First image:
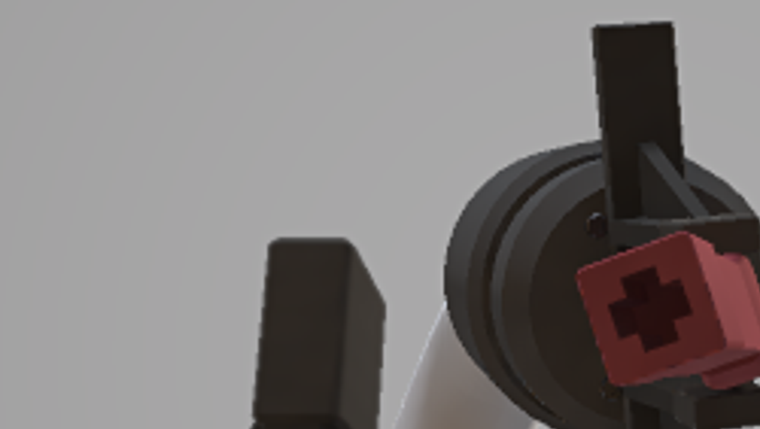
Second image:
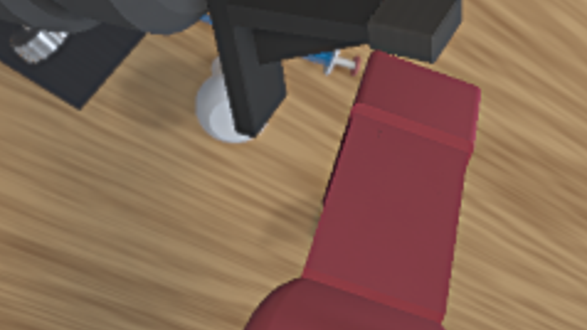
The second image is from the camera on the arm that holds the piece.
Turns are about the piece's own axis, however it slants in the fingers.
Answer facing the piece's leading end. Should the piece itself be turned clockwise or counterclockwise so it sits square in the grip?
Clockwise

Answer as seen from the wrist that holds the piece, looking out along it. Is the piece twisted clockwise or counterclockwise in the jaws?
Clockwise

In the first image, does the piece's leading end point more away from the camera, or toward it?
Toward

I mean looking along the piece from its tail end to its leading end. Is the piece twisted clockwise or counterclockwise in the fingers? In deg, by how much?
Clockwise, 16 degrees

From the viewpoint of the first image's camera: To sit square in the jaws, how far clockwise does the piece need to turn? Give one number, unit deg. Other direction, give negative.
16
